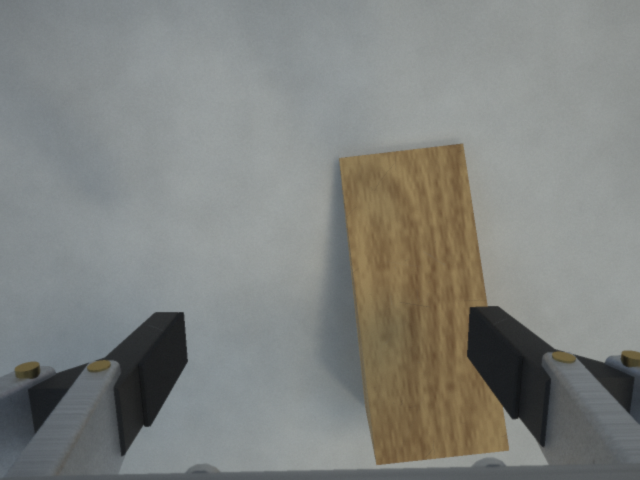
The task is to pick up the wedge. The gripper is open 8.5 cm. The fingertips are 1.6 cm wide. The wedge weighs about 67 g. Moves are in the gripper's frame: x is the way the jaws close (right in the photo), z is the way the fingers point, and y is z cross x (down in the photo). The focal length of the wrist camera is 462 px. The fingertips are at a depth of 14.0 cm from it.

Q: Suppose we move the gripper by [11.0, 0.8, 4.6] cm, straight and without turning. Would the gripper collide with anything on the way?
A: Yes.

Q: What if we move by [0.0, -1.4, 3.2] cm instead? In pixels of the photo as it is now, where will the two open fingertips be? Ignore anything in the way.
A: [207, 264] and [440, 260]

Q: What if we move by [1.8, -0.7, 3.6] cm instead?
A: [258, 280] and [484, 276]

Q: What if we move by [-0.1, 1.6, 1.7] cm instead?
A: [200, 361] and [446, 356]

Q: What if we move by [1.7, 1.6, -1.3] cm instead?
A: [237, 408] and [538, 402]
